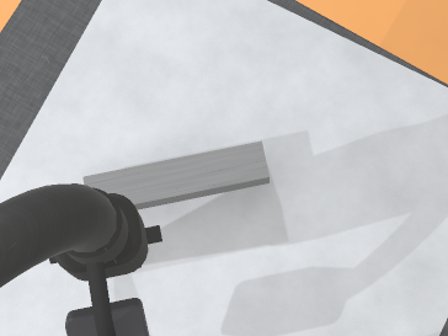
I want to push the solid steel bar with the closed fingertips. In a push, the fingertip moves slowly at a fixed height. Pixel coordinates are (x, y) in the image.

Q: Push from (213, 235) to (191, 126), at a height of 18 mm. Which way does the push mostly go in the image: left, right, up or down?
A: up

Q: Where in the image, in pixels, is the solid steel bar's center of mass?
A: (177, 180)

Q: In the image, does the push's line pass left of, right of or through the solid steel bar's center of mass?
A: Right of it

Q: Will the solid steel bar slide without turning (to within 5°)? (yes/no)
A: no
